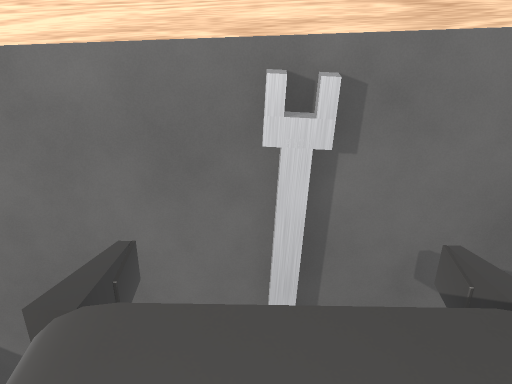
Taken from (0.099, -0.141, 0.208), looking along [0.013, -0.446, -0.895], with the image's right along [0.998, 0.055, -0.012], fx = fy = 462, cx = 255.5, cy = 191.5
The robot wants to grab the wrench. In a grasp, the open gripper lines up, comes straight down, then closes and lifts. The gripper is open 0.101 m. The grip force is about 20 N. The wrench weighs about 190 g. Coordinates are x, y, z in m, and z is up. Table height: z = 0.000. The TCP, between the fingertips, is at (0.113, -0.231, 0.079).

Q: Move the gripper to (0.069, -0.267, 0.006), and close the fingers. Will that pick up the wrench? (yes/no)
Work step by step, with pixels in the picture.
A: Open fingertips: (91, 230) and (287, 233)
Their height above the table: 0.006 m
Way in: a finger hits the wrench at (289, 249).
Answer: no

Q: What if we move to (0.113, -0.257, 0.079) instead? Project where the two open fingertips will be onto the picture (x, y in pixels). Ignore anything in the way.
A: (142, 320) and (421, 324)

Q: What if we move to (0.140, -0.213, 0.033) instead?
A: (229, 162) and (475, 165)

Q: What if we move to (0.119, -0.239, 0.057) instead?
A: (169, 246) and (429, 250)

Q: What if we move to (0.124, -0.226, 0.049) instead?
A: (185, 206) and (443, 209)

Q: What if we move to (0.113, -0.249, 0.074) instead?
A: (144, 293) and (422, 297)

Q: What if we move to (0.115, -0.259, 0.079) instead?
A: (148, 323) and (425, 327)
